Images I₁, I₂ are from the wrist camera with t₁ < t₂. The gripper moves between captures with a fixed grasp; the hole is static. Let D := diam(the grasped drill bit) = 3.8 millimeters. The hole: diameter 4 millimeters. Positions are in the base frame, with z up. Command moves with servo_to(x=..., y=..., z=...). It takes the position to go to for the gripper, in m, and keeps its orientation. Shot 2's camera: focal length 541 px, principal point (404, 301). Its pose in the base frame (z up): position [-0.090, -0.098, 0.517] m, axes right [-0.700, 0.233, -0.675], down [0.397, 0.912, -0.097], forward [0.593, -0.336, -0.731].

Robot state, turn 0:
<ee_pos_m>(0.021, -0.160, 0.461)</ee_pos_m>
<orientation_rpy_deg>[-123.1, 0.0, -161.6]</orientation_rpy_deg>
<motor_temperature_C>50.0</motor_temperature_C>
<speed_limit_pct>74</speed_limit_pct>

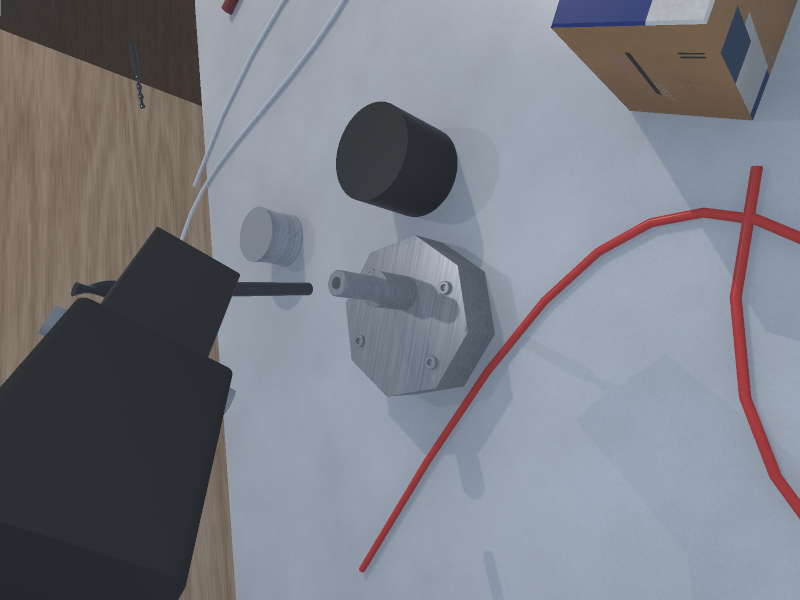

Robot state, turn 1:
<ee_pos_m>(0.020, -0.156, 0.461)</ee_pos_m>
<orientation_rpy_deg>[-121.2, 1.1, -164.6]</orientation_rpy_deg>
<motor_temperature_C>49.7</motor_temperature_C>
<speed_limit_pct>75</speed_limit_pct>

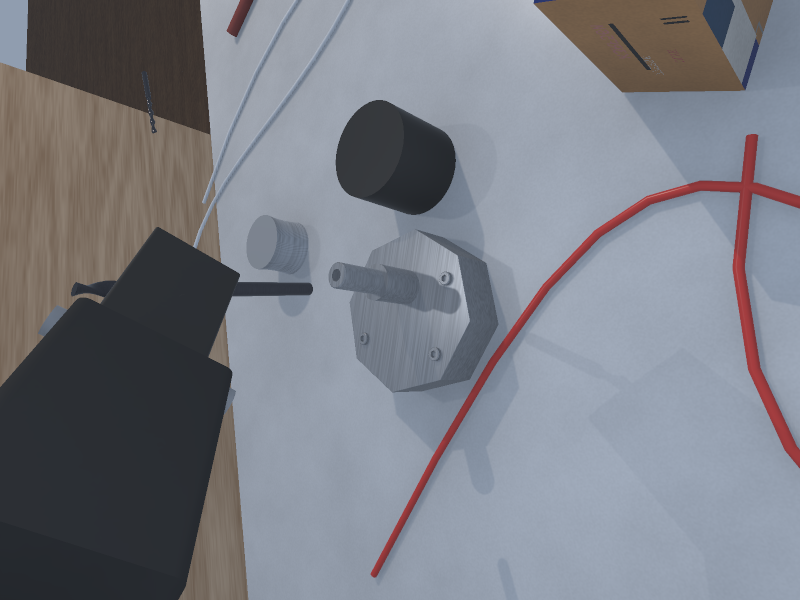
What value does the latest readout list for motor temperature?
49.7 C
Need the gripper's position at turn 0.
(0.021, -0.160, 0.461)
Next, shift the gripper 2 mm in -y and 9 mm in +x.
servo_to(x=0.029, y=-0.158, z=0.461)
